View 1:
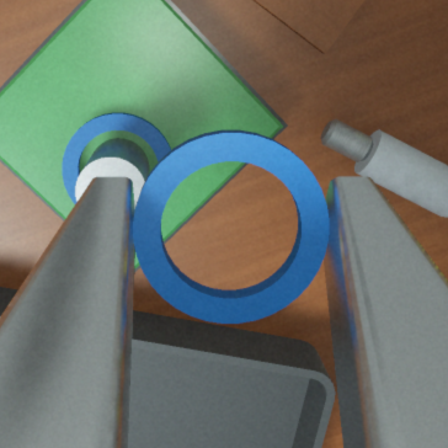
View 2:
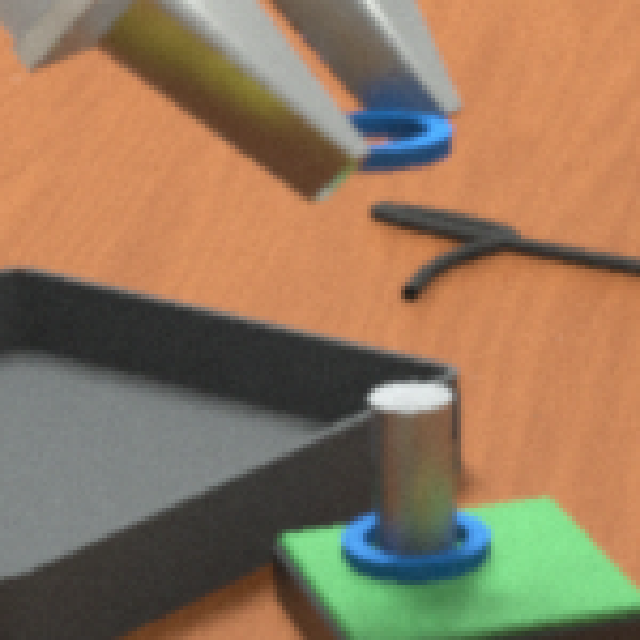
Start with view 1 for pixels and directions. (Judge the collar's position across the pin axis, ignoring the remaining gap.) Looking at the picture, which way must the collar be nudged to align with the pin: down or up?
Down

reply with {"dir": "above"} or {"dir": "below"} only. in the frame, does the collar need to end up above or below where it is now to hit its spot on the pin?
{"dir": "below"}

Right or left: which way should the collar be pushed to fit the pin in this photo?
It should be pushed to the left.

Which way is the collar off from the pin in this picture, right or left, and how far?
Right, 23.1 mm

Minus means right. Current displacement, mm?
-23.1 mm
